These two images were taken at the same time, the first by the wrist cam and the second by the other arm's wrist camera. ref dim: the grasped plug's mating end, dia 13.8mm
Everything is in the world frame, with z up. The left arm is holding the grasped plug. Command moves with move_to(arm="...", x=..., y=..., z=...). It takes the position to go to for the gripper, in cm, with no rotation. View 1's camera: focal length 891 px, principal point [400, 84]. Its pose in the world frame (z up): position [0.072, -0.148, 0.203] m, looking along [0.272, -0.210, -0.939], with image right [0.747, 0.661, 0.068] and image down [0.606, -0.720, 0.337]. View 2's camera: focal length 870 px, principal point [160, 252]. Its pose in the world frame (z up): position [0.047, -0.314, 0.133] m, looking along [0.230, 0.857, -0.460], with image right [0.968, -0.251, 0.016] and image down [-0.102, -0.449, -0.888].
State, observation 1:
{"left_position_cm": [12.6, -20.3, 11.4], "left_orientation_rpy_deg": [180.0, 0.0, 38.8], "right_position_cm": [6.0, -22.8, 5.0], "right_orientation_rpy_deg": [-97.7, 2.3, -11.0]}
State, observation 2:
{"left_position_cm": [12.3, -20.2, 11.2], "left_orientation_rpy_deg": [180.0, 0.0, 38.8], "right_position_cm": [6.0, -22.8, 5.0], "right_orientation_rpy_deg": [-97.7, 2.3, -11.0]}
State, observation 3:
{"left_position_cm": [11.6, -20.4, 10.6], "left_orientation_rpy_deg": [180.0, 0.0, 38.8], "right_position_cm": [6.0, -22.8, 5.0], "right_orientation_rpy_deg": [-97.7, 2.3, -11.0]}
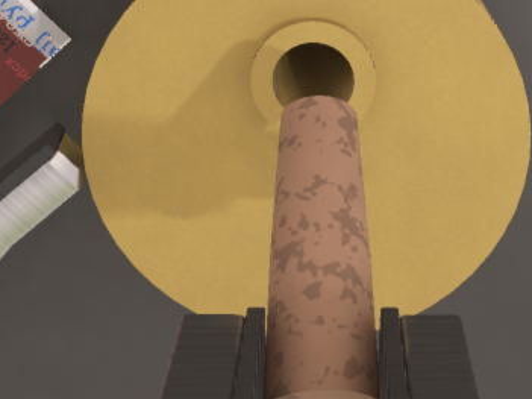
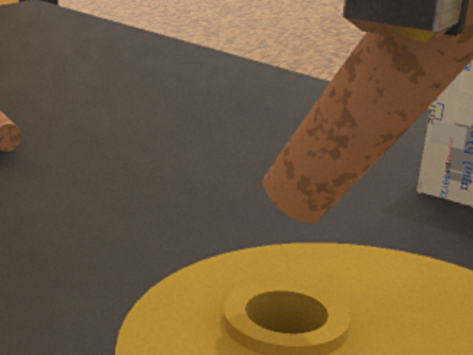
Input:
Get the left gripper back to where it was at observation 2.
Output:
move_to(arm="left", x=12.3, y=-20.2, z=11.2)

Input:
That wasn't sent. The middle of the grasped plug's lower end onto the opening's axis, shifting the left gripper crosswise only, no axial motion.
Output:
move_to(arm="left", x=11.6, y=-20.6, z=10.6)
